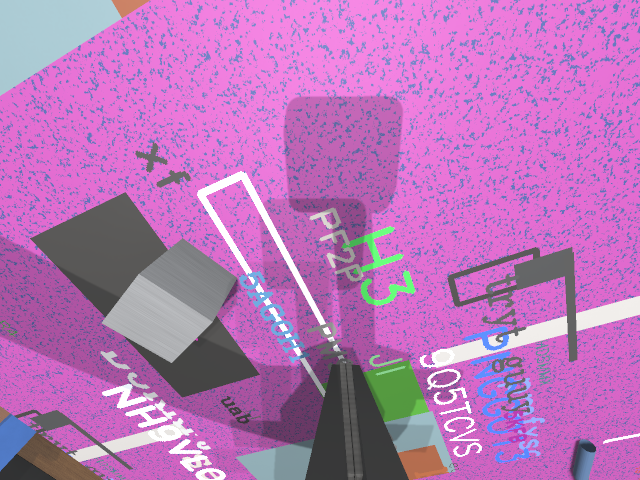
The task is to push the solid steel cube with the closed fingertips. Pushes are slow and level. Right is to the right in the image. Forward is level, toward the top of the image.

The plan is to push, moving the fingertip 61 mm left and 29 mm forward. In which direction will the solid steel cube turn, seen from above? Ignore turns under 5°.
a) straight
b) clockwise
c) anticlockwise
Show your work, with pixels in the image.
The push goes from [344, 375] to [182, 318].
In the image, it goes mostly left.
The center of mass is at [177, 297]. Projected to the push's height, it's at [173, 302].
The push's line passes below the center of mass.
Pushing left, below the center of mass, turns it clockwise.
Answer: b

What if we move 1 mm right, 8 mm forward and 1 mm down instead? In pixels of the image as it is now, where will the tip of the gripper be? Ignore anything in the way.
[346, 359]

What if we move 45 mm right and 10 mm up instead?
[466, 400]

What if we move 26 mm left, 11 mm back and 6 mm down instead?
[285, 379]
